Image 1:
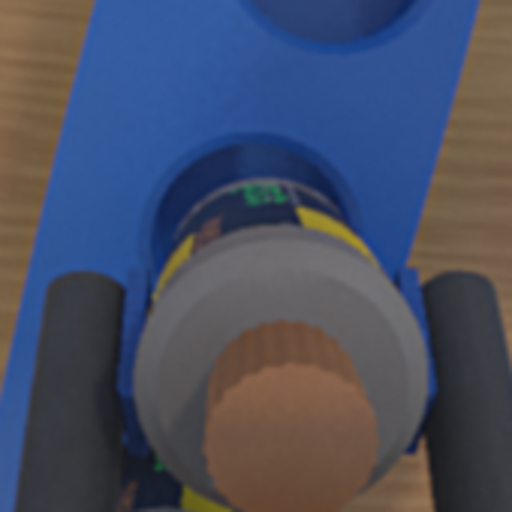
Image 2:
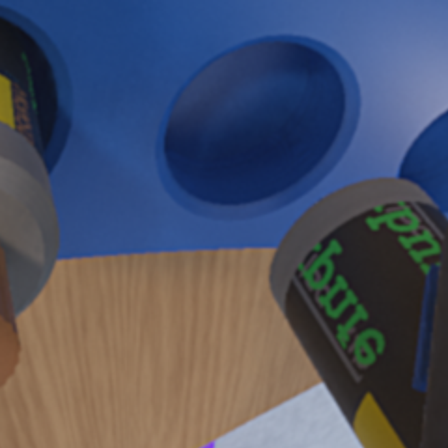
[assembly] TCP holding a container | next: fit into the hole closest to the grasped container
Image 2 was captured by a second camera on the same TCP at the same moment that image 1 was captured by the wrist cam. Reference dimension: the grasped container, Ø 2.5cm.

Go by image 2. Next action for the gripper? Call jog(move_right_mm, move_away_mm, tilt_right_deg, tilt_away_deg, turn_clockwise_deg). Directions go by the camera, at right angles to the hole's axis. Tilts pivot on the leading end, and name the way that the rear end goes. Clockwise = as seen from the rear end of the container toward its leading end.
jog(-0.8, -1.7, 0, 0, 0)
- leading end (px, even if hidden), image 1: [264, 273]
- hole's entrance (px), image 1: [251, 246]
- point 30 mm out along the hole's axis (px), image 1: [257, 288]
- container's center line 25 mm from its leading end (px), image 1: [272, 323]
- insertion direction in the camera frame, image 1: [-0.01, -0.11, 0.99]
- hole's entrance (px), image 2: [262, 134]
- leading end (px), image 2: [347, 242]
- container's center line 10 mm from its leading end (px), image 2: [382, 291]
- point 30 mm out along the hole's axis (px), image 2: [344, 248]
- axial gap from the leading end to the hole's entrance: 28 mm
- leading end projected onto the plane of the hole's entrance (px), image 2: [270, 137]
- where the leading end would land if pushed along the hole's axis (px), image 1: [258, 236]

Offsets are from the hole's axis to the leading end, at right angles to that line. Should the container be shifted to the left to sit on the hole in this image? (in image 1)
Yes

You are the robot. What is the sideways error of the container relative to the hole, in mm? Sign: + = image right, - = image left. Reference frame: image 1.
+1 mm
